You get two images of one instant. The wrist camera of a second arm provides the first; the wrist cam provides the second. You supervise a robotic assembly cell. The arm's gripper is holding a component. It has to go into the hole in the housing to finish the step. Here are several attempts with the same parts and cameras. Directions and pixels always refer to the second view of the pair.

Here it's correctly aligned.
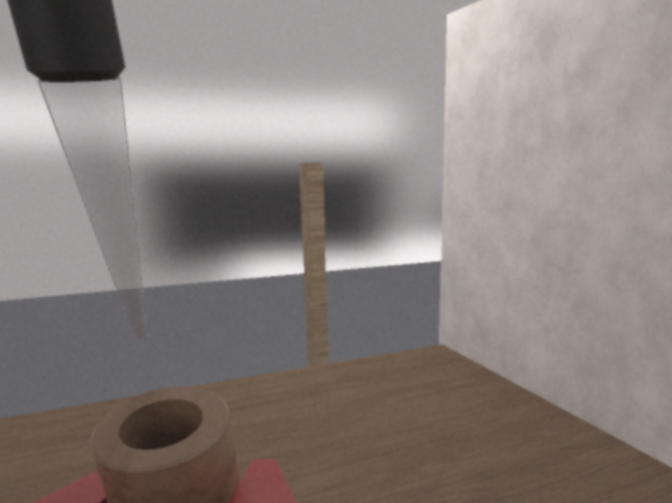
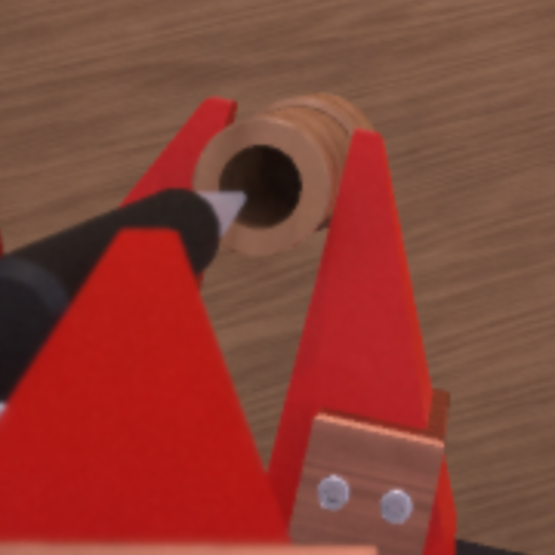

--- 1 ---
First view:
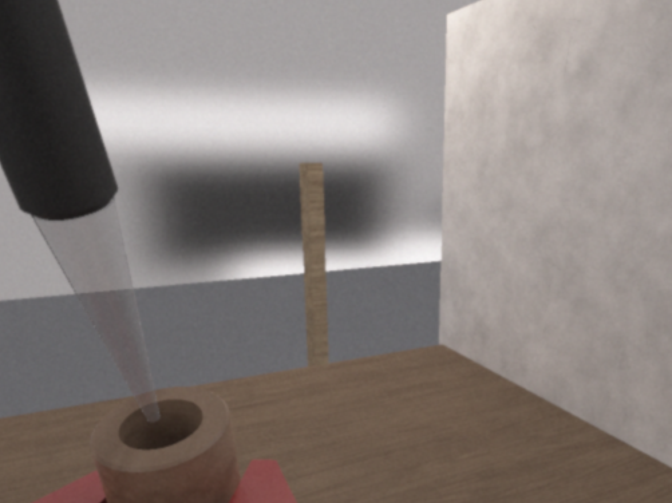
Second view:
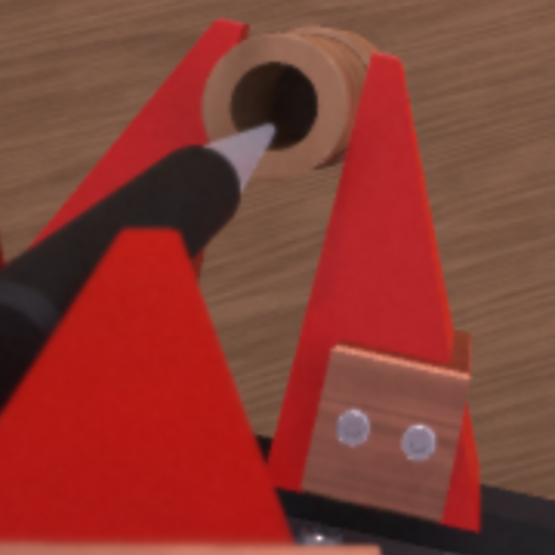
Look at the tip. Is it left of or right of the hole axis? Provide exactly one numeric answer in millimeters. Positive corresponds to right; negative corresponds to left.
0
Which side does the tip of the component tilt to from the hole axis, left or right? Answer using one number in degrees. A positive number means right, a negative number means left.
+3
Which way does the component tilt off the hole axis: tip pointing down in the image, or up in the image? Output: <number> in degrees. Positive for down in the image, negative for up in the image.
-7
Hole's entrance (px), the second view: (274, 106)
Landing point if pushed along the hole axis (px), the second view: (273, 128)
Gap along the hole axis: 3 mm

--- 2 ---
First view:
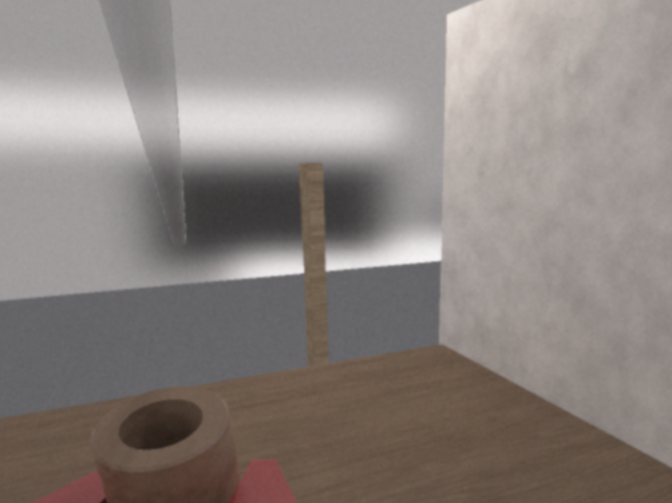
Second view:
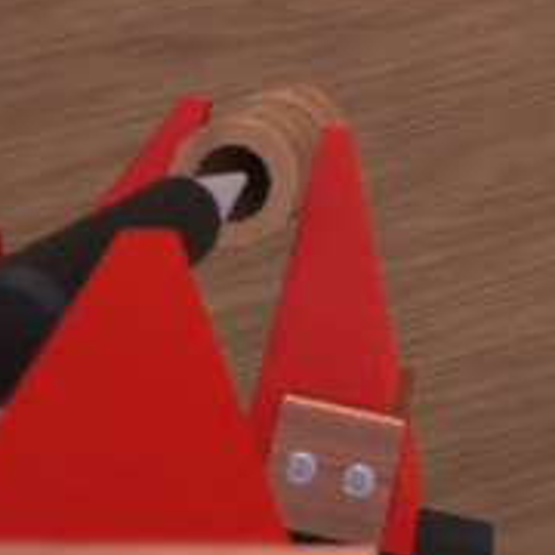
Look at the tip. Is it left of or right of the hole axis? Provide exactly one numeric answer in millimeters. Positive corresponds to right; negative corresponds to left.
+6
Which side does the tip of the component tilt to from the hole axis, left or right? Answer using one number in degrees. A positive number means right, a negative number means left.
0
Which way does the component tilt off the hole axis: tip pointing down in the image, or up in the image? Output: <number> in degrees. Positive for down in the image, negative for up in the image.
0
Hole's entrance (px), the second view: (231, 184)
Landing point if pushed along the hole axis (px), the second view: (274, 156)
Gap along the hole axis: 24 mm

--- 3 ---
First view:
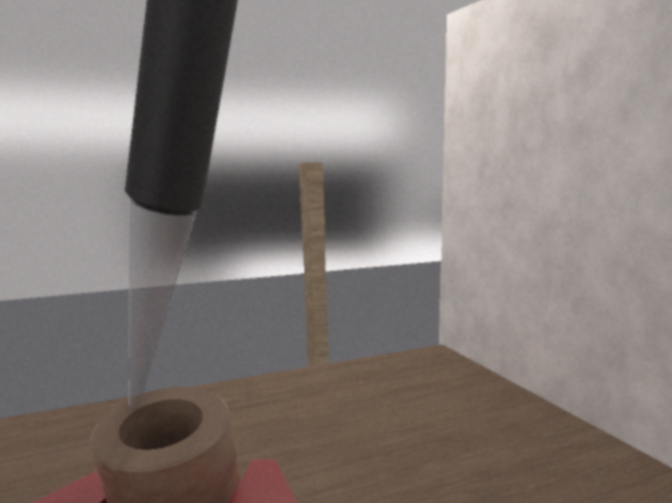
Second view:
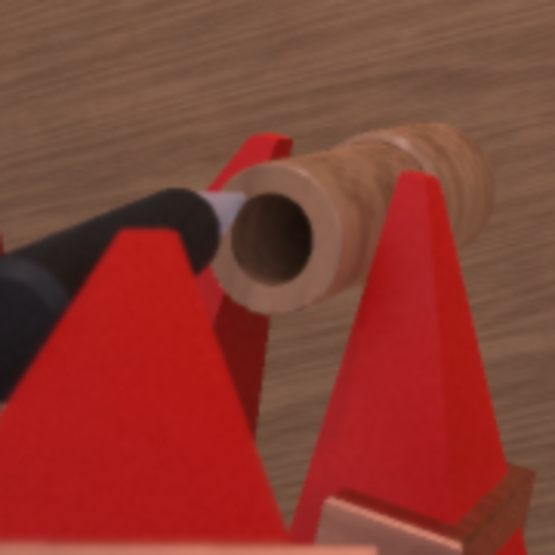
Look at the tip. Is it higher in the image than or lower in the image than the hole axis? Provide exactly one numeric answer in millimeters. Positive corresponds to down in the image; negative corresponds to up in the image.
-6
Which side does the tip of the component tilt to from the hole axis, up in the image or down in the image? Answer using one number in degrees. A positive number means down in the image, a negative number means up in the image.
-4
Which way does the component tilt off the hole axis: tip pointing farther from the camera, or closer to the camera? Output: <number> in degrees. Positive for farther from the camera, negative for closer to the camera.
+17
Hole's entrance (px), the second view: (271, 239)
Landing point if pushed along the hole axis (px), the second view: (240, 198)
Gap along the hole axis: 0 mm
